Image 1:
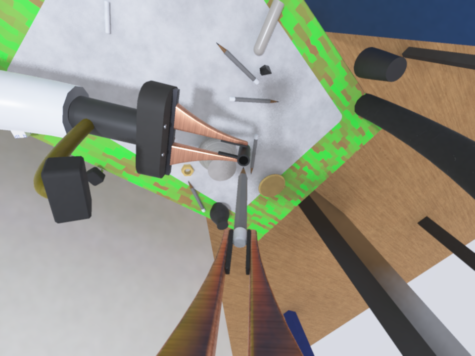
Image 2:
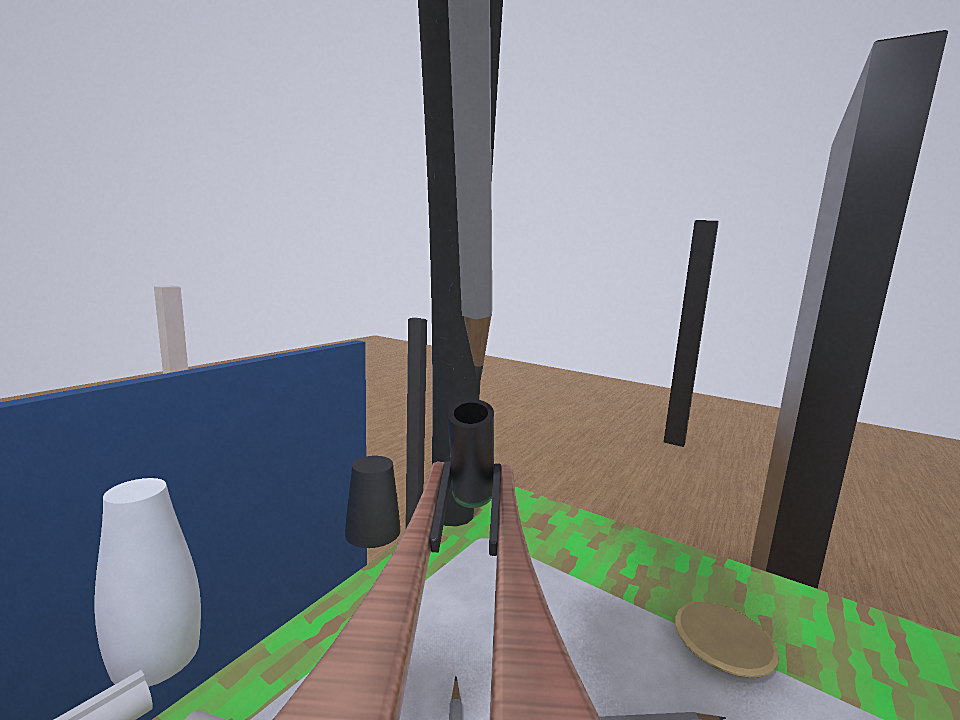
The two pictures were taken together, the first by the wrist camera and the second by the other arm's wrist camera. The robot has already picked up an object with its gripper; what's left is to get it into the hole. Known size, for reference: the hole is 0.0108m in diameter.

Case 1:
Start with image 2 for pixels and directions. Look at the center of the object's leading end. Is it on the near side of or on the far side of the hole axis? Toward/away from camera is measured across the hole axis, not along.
far side

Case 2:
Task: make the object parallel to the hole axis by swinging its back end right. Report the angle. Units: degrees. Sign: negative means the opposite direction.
0

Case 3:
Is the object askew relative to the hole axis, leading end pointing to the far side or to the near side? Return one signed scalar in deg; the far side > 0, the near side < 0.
-1

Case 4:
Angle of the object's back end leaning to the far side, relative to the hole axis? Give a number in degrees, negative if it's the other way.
+1
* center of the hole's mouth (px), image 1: (243,160)
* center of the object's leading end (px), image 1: (243,167)
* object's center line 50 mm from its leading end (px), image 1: (242,191)
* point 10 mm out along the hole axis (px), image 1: (243,164)
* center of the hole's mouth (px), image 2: (470,412)
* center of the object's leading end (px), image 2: (479,380)
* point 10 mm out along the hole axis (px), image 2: (470,386)
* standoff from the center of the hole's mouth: 11.8 mm
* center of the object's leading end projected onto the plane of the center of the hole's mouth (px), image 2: (479,410)
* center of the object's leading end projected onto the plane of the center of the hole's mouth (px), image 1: (243,162)
